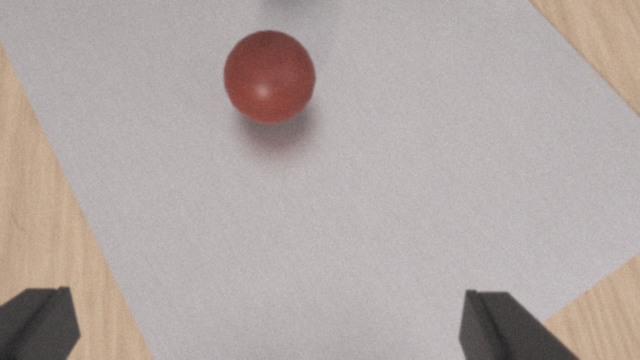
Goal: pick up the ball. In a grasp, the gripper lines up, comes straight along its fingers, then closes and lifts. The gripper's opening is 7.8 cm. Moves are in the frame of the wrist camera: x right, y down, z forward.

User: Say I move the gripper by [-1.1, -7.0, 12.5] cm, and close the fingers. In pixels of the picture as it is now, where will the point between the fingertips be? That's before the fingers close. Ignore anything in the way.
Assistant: [271, 83]

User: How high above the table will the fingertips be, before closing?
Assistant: 2.1 cm

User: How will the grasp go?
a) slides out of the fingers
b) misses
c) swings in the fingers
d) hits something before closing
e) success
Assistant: e

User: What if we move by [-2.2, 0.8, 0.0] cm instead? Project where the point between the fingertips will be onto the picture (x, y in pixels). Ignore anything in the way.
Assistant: [161, 352]

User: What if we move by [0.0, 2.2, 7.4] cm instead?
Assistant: [290, 320]

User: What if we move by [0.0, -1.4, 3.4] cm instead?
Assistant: [283, 228]

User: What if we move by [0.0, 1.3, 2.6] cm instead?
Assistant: [279, 335]

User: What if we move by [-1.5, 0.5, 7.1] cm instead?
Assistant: [245, 274]
